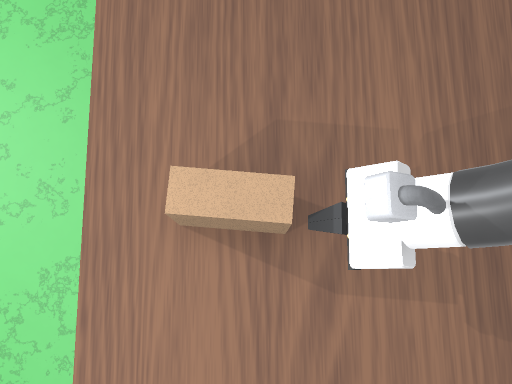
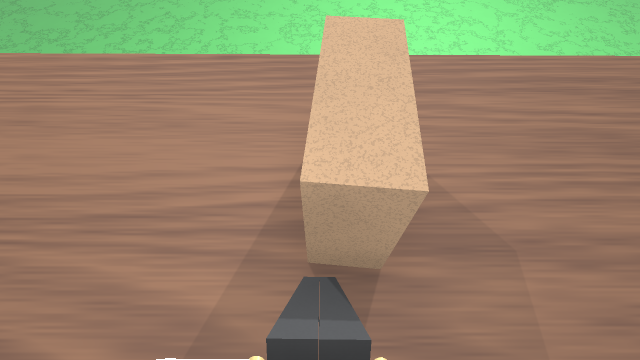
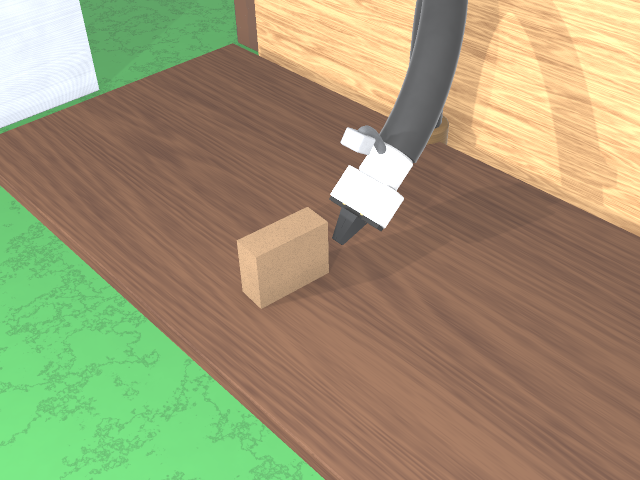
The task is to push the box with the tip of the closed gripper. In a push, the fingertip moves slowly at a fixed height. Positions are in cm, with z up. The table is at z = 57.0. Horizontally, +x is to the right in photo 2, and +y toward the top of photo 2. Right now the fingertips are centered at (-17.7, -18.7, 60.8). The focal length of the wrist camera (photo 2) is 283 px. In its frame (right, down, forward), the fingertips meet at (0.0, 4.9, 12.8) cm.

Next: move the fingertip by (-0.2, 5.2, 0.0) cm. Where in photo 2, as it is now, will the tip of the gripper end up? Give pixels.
(315, 190)

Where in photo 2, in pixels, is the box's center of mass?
(354, 145)

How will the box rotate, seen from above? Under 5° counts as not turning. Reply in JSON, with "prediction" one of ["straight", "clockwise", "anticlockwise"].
{"prediction": "clockwise"}
